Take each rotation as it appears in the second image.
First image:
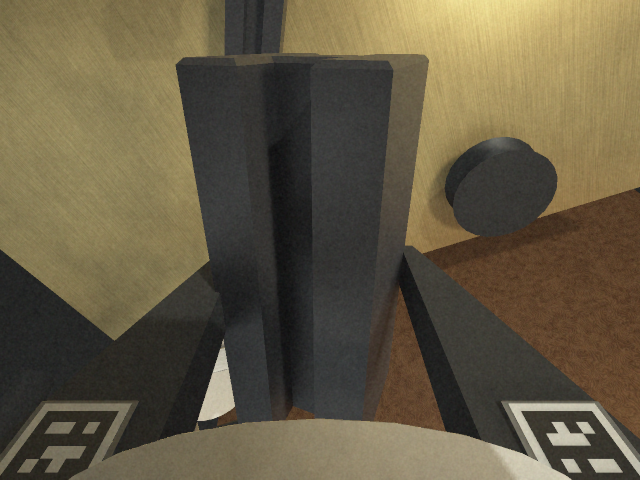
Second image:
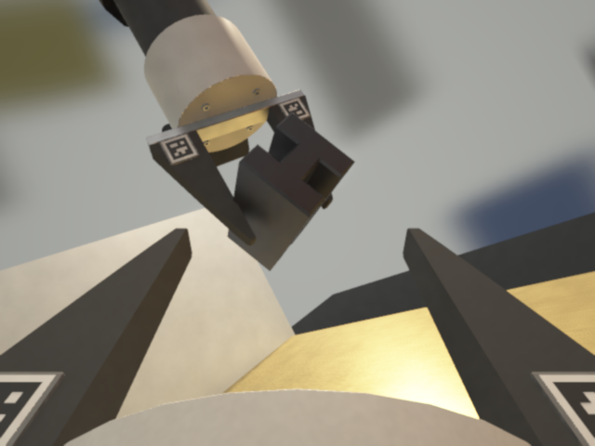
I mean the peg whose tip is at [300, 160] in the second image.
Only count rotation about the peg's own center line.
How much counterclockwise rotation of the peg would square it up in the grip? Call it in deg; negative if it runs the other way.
-22
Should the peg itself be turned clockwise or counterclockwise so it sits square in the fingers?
clockwise
